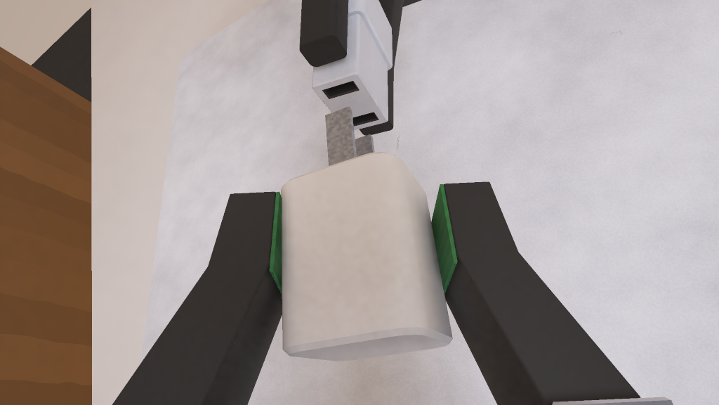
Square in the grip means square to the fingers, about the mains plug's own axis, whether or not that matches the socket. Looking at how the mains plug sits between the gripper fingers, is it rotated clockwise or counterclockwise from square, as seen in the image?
Counterclockwise
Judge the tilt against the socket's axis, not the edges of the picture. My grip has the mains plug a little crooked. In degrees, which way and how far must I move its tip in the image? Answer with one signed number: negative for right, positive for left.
-6.3°
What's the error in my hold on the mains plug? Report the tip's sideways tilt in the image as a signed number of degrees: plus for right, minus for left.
-6.3°
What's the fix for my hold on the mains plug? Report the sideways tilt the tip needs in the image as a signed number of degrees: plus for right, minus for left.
6.3°
